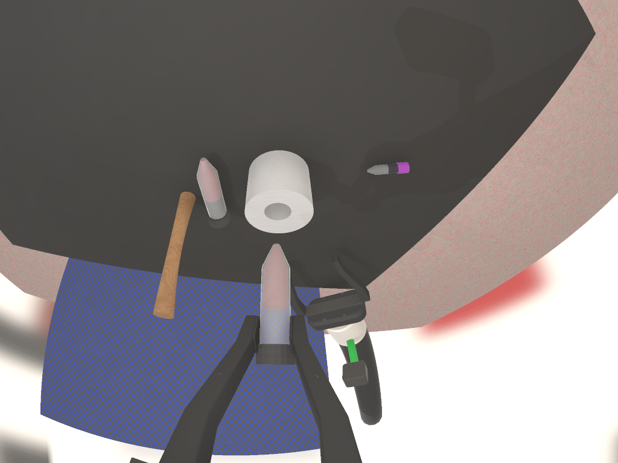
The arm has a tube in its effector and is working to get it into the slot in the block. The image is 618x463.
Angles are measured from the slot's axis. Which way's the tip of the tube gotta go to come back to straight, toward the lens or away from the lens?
Away
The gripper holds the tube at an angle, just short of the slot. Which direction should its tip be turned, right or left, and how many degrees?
Left, 2 degrees
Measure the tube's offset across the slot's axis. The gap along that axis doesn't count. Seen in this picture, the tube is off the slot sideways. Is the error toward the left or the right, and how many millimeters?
Toward the left, 1.3 mm
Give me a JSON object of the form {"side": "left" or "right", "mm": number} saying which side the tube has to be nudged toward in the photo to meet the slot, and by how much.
{"side": "right", "mm": 1.3}
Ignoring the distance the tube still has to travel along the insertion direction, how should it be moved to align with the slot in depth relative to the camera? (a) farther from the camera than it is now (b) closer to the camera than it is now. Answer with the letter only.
a
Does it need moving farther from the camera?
Yes.
